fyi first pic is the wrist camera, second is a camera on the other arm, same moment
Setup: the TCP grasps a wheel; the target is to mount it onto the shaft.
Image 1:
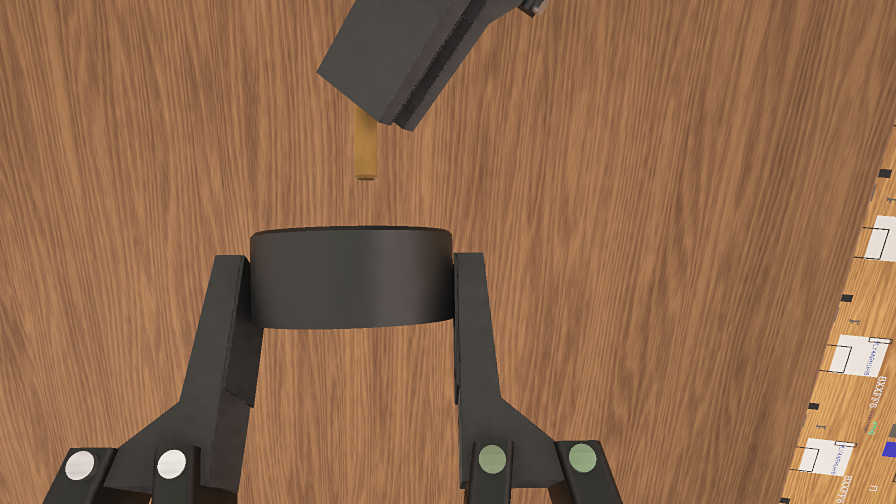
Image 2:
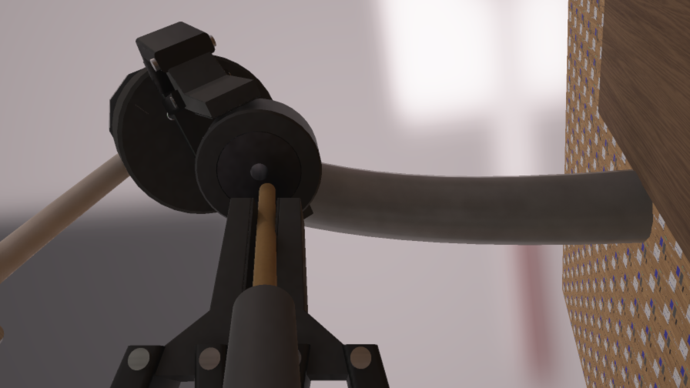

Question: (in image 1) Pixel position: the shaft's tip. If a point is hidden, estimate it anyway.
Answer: [365, 179]

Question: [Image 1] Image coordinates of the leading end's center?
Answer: [353, 233]

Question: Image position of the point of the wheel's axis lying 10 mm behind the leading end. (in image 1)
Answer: [354, 280]

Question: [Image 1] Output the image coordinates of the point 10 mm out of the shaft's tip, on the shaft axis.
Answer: [366, 225]

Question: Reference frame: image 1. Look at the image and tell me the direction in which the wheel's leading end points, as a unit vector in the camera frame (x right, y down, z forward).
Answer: [-0.03, -1.00, 0.03]

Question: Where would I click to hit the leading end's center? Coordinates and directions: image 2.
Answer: [259, 172]

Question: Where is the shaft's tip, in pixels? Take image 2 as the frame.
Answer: [267, 189]

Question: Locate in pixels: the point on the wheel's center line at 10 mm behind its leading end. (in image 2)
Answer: [260, 162]

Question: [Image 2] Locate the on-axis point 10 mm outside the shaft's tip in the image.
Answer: [267, 178]

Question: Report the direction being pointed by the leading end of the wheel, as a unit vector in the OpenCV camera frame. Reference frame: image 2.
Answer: [0.12, 0.38, -0.92]

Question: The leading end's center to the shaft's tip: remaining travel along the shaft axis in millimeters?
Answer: 11.9 mm

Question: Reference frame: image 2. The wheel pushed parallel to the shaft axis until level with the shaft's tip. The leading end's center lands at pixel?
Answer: [258, 185]

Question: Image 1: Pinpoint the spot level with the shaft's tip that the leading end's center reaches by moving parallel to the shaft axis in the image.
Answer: [353, 177]

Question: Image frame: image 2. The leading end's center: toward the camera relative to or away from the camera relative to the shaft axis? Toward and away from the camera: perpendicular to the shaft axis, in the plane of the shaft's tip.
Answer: toward

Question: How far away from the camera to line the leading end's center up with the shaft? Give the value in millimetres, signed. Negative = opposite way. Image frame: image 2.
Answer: 1.3

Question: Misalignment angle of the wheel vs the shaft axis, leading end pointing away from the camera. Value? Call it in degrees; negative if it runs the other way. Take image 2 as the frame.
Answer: 0

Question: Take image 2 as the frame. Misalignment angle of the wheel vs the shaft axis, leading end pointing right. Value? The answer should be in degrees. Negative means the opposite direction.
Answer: -1

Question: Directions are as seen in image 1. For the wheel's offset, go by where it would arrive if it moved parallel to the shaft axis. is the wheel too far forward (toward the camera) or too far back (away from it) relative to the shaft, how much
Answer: too far forward, 1.5 mm

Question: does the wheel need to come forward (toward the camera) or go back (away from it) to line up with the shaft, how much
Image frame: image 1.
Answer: back, 1.5 mm
